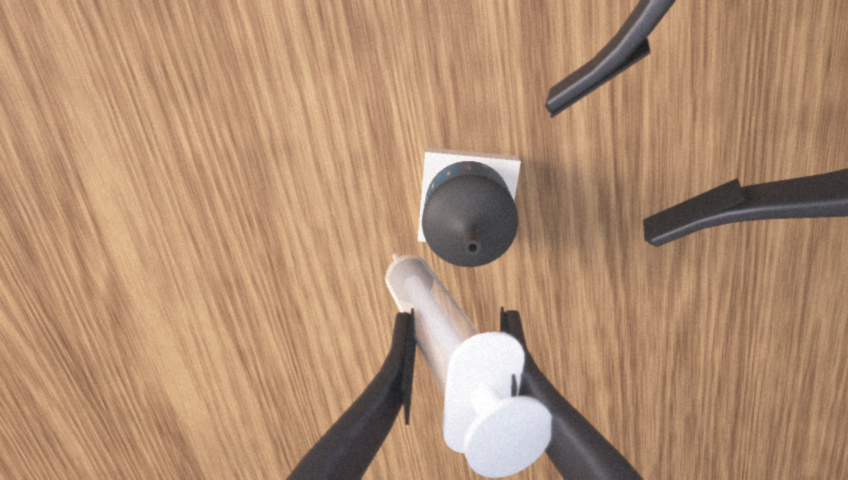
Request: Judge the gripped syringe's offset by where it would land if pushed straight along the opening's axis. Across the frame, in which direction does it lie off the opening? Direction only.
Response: left

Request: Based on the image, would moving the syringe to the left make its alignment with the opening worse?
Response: Yes

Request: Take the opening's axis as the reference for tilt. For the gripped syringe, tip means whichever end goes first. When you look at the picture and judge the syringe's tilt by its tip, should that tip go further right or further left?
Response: The tip should go further right.

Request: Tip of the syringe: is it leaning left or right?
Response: Left.

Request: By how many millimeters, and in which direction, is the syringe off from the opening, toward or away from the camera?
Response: 4.7 mm away from the camera
